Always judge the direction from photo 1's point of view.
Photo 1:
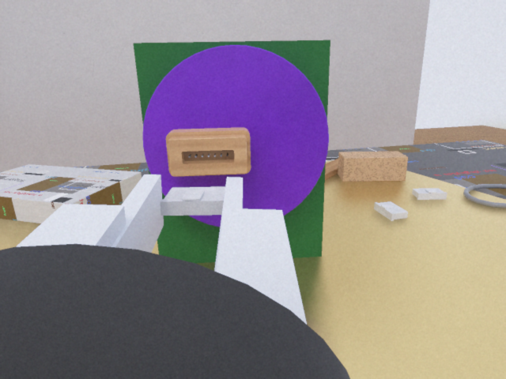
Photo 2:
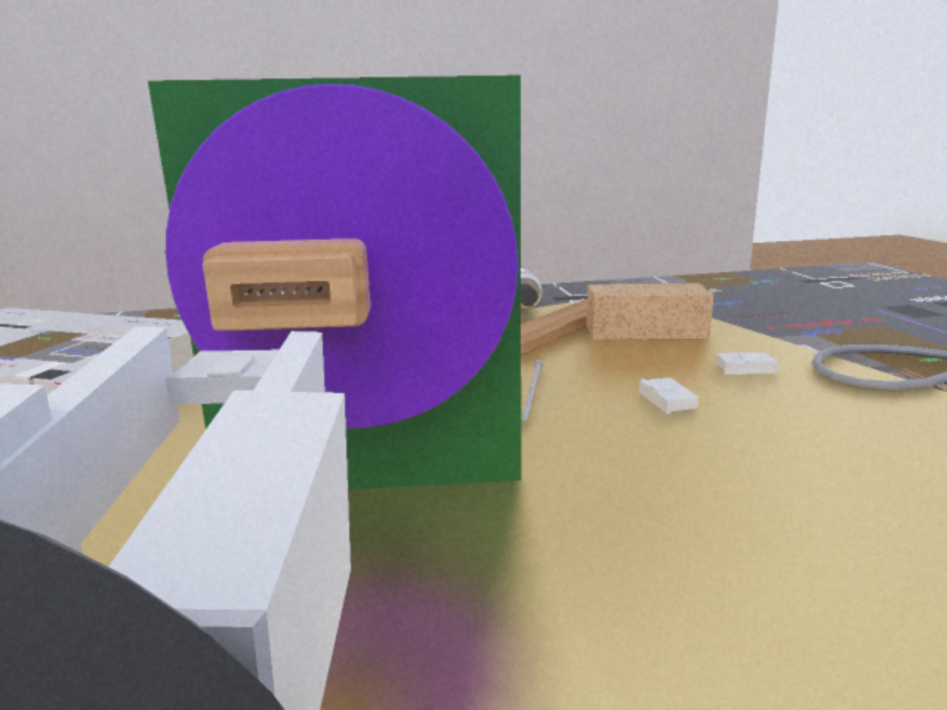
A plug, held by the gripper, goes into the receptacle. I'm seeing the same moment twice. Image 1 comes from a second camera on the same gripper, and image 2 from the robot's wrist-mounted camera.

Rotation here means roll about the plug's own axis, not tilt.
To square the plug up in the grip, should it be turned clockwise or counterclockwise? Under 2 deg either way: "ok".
clockwise
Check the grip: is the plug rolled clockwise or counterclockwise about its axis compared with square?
counterclockwise
